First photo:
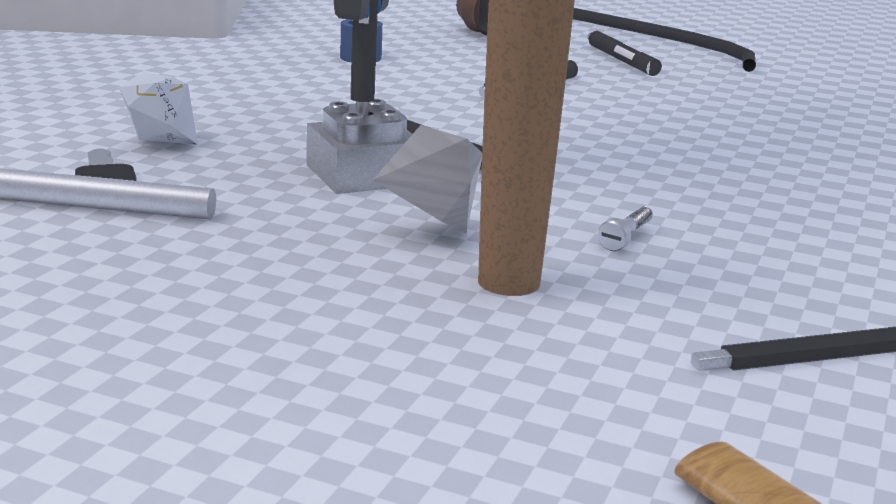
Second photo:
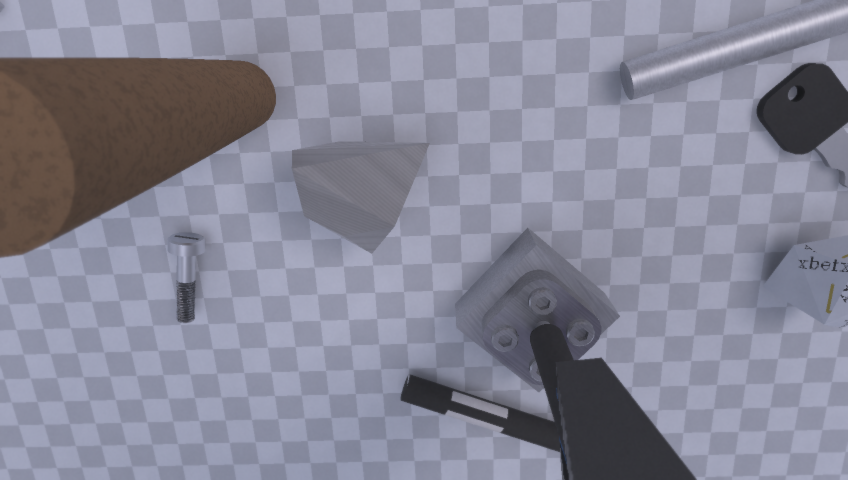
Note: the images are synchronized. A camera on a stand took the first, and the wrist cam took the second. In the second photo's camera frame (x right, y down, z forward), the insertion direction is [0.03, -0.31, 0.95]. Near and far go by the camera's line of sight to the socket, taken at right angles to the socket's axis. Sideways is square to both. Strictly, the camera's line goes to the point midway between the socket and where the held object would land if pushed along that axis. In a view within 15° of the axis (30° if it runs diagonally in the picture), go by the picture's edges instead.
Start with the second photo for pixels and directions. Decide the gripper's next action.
Swing the grasped part's back end 2.6 degrees to the near side, pivoting on its tip. Move the grasped part 1 mm left and 2 mm to the far side. Then slide it straight in.
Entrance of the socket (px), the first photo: [366, 113]
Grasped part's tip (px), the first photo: [361, 114]
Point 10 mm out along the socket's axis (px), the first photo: [367, 84]
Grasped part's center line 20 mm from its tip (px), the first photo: [363, 54]
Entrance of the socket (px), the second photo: [539, 335]
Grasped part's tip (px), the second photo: [542, 328]
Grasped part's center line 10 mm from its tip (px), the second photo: [550, 349]
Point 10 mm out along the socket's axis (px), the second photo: [546, 355]
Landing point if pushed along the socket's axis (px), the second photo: [542, 327]
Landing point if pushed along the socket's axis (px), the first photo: [361, 114]
